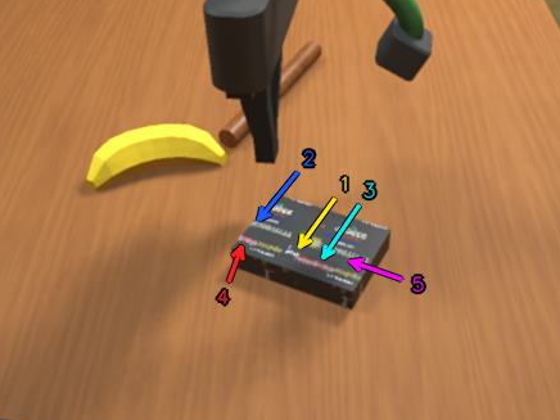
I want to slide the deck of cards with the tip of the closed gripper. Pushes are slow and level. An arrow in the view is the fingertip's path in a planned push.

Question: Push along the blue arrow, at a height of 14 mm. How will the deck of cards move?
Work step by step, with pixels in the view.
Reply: The push goes from (296, 173) to (259, 219).
In the view, it goes mostly down.
The center of mass is at (311, 248). Projected to the push's height, it's at (311, 243).
The push's line passes left of the center of mass.
Pushing down, left of the center of mass, turns it counterclockwise.
Answer: It slides, and turns counterclockwise by about 25° (seen from above).
